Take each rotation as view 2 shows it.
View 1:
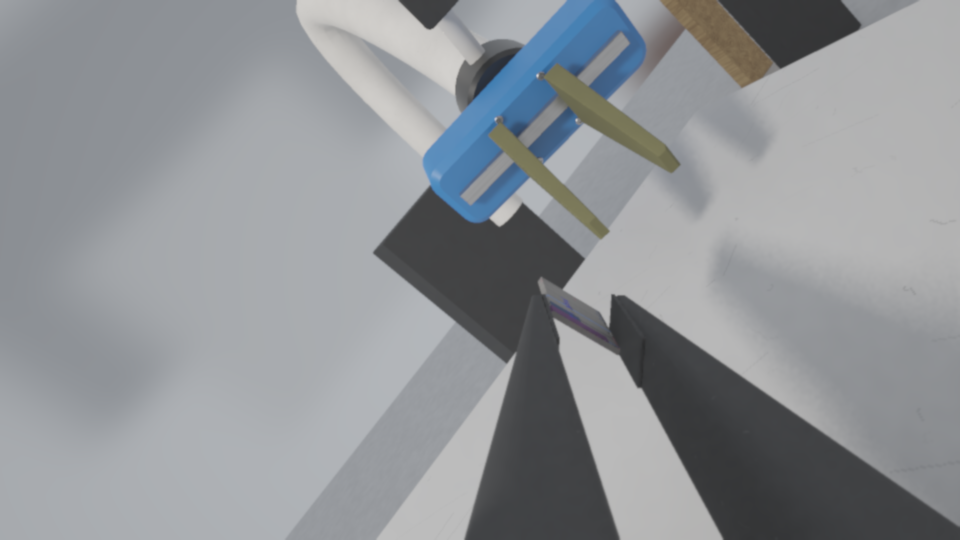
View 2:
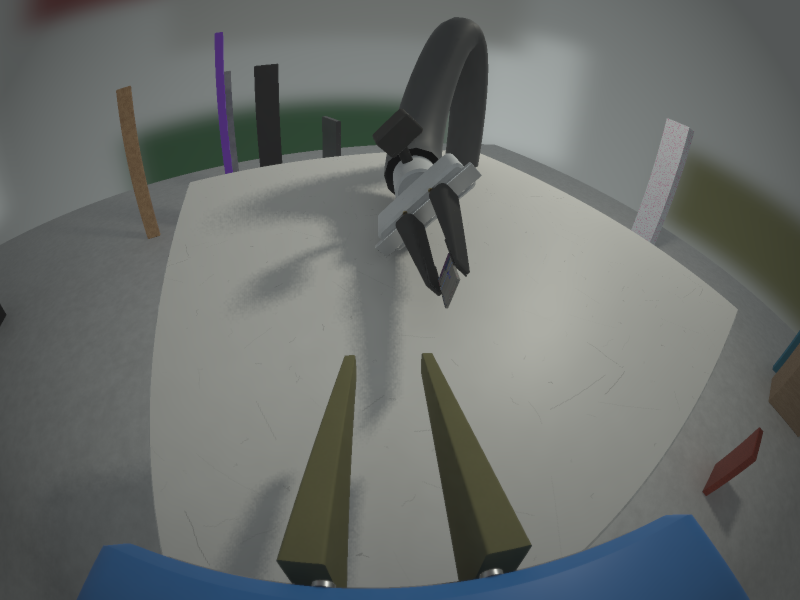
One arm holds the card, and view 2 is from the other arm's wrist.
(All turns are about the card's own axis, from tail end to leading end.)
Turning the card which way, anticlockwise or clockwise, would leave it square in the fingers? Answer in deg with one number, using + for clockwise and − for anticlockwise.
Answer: 32

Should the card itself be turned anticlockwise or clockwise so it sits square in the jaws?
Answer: Clockwise
